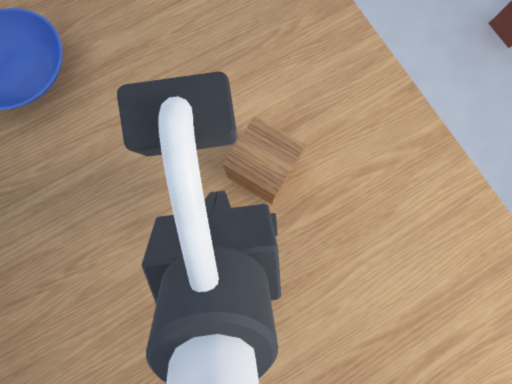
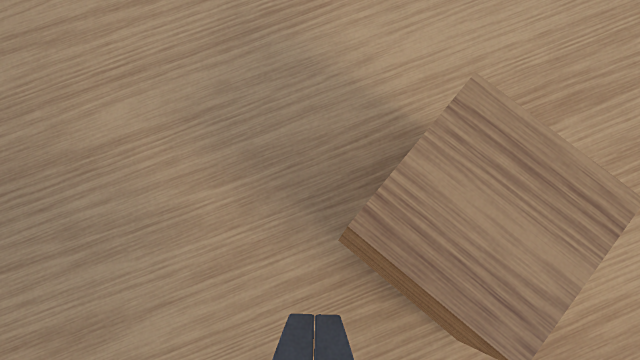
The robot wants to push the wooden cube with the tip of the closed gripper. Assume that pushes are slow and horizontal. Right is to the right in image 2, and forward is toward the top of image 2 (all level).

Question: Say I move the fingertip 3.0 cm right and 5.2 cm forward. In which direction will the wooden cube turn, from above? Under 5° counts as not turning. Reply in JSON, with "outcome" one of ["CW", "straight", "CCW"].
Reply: {"outcome": "CW"}

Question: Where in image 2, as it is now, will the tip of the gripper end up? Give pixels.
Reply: [421, 132]

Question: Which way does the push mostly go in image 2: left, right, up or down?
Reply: up

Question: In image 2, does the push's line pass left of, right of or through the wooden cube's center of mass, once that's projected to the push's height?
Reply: Left of it

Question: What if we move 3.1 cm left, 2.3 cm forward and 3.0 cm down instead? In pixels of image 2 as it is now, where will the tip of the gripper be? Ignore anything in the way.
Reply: [221, 241]

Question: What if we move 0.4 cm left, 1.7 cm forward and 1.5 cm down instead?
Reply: [299, 258]
